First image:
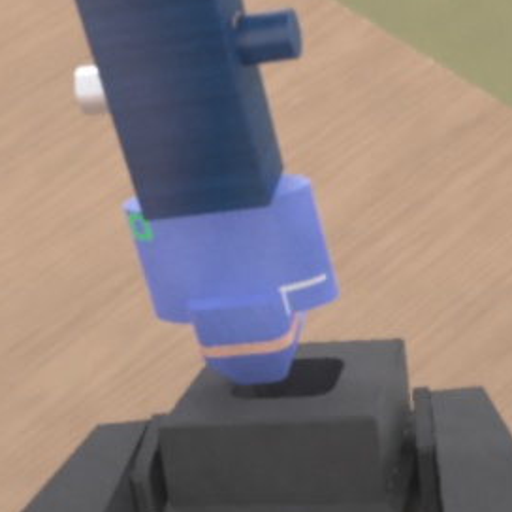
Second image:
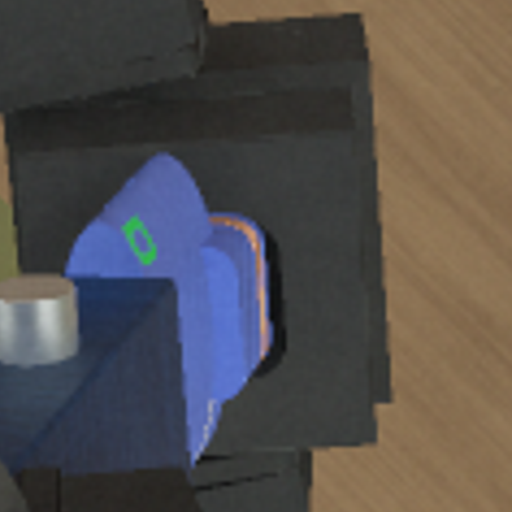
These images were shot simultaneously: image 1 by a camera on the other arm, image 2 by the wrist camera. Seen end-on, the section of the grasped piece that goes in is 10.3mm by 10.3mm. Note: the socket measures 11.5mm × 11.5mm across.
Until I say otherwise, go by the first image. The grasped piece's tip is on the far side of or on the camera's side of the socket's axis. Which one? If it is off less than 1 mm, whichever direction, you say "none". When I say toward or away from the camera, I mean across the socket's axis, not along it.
Far side
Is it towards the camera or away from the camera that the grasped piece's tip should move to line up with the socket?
Towards
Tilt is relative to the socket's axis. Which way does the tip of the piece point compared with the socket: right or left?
Right
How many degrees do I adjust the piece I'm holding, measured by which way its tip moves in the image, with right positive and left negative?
-7°
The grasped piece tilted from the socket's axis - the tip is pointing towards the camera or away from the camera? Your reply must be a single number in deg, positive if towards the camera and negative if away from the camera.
-13
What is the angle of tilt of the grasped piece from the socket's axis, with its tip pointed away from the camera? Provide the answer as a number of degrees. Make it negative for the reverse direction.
13
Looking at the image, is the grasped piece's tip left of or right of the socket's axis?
Left
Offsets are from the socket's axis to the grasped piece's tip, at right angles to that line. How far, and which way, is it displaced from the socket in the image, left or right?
3 mm left
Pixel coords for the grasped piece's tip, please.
(263, 366)
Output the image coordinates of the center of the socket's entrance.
(288, 377)
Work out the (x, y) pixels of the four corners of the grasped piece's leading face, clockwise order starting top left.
(243, 353), (294, 348), (285, 381), (232, 385)
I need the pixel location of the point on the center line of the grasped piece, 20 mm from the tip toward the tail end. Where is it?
(219, 209)
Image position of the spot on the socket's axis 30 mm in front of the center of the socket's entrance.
(255, 107)
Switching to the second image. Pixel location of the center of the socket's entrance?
(197, 303)
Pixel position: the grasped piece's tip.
(207, 267)
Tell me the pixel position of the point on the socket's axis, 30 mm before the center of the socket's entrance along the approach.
(194, 497)
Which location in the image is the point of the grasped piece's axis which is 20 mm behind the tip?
(122, 371)
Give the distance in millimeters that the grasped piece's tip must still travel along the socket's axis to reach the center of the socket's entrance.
1 mm
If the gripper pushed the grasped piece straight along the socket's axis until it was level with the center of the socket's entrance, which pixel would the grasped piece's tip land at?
(207, 261)
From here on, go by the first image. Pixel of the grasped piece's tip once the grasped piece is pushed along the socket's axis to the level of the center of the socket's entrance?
(264, 375)
